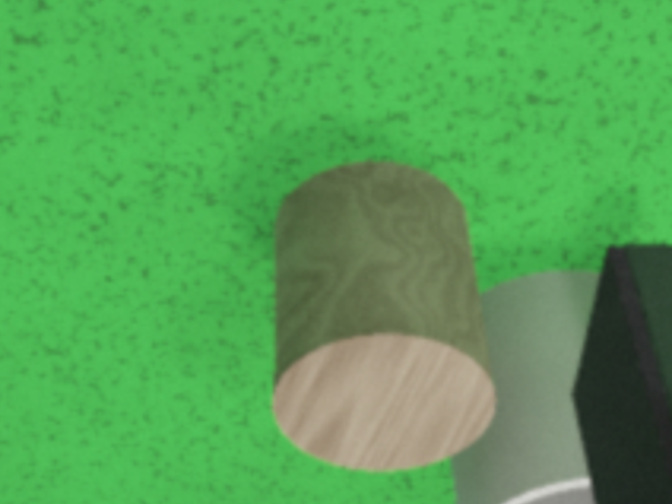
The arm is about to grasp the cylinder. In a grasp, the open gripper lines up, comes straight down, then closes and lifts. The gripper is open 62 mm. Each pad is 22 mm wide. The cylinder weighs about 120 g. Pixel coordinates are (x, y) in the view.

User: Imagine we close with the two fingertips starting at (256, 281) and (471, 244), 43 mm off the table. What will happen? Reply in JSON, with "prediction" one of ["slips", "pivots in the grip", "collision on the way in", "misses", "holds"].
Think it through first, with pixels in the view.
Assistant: Way in: clear.
The fingers overlap it by 23 mm from their tips.
They meet a corner or a slope.
That's too steep for friction to hold.
Answer: {"prediction": "slips"}
